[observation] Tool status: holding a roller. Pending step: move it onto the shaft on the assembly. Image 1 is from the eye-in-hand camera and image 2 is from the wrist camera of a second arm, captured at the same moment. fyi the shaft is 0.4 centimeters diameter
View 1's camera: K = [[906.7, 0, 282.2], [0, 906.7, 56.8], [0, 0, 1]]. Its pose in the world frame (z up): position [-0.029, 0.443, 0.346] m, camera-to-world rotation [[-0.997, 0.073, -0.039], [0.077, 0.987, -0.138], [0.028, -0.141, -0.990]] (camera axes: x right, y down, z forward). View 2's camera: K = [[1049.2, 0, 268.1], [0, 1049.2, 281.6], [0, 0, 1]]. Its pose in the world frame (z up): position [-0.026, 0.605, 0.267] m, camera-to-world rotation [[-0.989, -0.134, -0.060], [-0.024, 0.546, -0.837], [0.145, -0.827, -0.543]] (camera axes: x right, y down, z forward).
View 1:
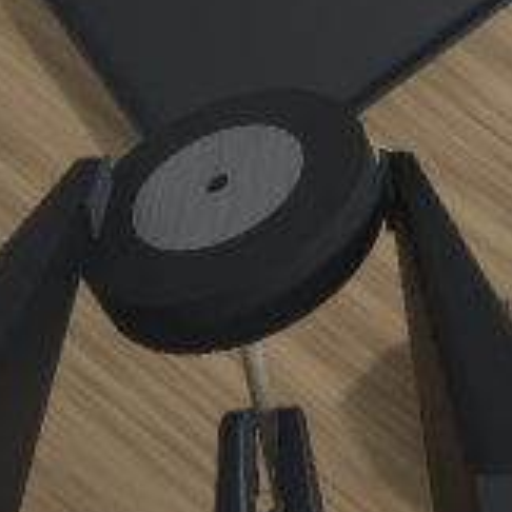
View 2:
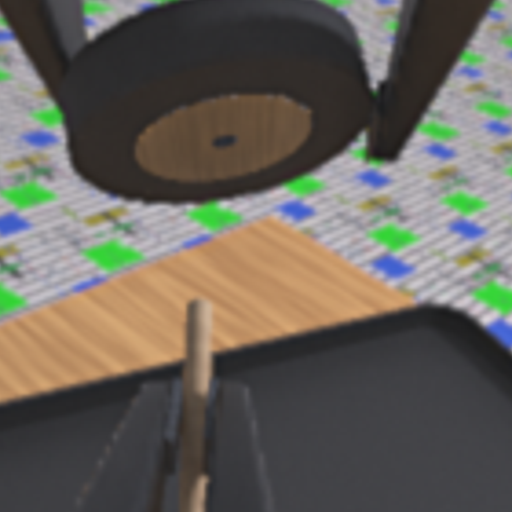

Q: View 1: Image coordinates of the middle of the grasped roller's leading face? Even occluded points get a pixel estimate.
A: (242, 234)
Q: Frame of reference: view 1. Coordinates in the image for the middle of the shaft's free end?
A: (248, 342)
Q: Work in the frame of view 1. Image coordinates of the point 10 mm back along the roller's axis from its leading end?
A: (219, 189)
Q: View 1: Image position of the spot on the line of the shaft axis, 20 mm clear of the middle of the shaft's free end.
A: (230, 255)
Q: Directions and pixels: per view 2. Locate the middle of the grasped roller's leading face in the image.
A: (224, 141)
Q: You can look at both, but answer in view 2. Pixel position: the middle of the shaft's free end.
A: (199, 302)
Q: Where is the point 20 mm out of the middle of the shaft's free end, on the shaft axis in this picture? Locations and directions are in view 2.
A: (202, 186)
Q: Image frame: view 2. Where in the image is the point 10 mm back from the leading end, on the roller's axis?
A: (213, 87)
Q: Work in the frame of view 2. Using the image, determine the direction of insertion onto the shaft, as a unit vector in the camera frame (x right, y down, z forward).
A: [0.00, 0.92, -0.38]
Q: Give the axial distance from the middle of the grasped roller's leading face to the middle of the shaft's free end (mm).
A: 26.6
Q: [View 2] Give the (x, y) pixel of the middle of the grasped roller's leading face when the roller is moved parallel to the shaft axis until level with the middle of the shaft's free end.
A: (221, 294)
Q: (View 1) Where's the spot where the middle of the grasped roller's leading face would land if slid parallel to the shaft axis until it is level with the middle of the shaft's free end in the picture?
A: (267, 353)
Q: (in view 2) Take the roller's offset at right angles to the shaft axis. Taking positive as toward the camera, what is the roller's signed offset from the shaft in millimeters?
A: +3.3 mm
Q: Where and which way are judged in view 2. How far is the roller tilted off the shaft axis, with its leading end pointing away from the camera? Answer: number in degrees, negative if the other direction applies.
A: 3.3
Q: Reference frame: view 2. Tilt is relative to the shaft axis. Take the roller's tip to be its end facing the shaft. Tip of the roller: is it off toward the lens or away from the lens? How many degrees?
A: Away from the lens, 3.3°
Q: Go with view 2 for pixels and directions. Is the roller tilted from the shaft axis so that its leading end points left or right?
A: right
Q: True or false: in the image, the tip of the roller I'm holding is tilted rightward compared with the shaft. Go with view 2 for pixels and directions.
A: True
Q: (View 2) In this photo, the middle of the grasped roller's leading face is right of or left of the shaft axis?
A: right
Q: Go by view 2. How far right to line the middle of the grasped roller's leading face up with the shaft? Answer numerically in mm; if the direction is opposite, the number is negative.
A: -3.3
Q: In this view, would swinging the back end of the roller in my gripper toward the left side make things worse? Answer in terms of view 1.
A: Yes
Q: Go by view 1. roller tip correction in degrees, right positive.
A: -12.3
